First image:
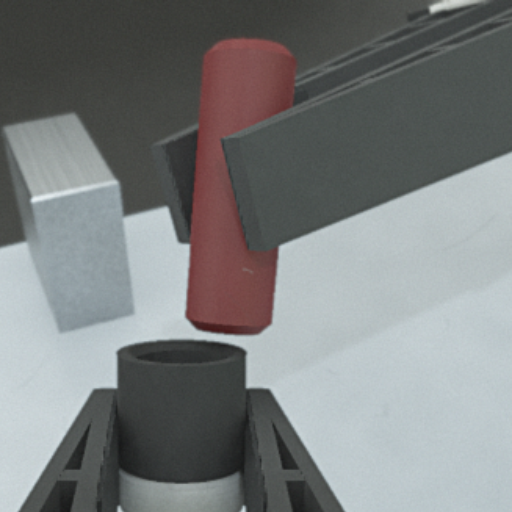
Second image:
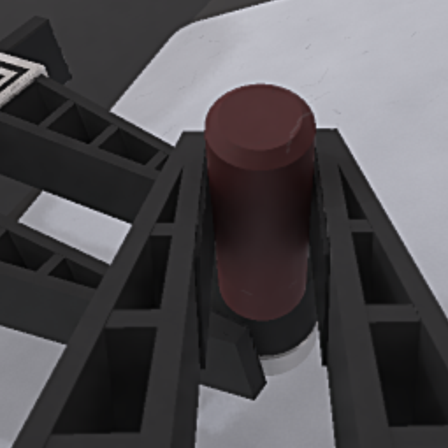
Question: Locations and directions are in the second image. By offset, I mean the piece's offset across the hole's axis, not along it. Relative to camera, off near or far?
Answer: Near
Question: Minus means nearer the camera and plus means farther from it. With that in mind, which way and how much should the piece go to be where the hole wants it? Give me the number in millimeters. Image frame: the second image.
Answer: +8.1 mm
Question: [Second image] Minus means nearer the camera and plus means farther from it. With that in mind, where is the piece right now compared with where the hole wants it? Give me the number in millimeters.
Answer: -8.1 mm
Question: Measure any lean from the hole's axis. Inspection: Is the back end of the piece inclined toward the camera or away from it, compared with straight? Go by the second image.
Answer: The back end is inclined 5° toward the camera.
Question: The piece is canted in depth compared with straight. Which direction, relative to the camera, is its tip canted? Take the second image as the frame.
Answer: Away from the camera
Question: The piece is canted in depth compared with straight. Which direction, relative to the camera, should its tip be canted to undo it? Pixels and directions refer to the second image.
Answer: Toward the camera
